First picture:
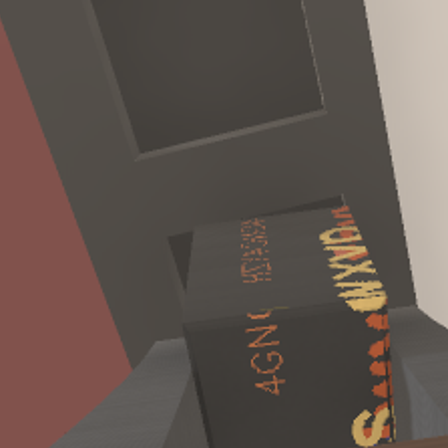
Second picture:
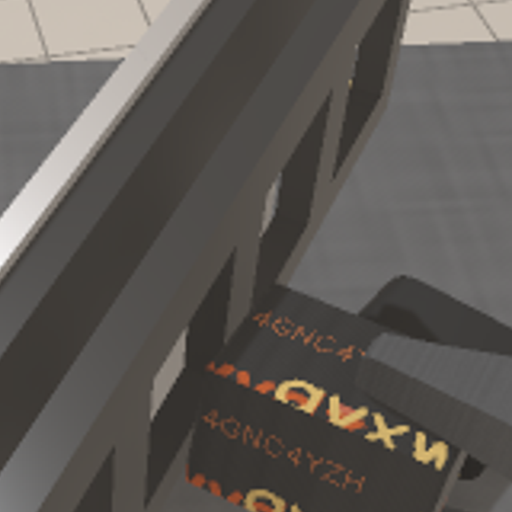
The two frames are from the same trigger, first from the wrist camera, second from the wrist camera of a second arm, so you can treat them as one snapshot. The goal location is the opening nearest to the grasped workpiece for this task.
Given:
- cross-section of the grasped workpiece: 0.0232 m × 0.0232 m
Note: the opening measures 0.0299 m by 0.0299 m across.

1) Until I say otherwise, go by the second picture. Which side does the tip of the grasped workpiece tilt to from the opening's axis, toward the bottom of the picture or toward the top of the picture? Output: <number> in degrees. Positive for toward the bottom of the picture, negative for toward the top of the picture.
-4
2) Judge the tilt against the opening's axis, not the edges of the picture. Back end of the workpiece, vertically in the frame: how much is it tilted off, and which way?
4°, down
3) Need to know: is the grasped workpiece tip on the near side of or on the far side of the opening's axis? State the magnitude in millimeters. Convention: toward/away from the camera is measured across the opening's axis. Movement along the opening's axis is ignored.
far side, 4.5 mm
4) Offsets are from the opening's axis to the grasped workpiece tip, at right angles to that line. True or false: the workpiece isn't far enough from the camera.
False
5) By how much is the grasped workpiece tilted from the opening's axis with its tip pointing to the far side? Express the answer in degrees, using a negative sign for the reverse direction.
+1
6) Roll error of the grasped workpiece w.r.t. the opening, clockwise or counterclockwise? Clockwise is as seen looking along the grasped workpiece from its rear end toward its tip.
clockwise
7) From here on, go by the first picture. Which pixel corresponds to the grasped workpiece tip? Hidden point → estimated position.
(281, 285)
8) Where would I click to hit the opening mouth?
(274, 304)
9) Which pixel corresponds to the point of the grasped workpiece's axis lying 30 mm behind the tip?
(293, 376)
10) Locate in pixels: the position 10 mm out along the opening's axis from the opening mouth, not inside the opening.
(274, 327)
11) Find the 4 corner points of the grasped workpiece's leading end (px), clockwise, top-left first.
(201, 228), (341, 209), (353, 336), (225, 354)
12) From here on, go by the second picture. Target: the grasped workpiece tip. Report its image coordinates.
(226, 380)
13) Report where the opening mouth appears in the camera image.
(189, 380)
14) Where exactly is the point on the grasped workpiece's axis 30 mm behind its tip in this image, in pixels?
(412, 461)
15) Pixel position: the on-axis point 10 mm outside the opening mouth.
(252, 403)
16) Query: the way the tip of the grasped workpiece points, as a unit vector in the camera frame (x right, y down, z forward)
[-0.87, -0.40, 0.30]
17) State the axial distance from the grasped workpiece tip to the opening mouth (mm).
4.3 mm
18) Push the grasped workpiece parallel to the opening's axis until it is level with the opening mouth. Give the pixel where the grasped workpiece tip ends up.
(199, 370)
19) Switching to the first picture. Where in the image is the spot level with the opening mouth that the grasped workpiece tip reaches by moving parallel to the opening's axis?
(280, 276)
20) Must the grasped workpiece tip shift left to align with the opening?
yes
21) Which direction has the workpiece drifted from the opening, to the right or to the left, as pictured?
It has drifted to the right.
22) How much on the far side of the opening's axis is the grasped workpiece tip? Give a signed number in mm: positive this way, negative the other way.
-4.7
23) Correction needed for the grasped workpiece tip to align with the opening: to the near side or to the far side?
far side
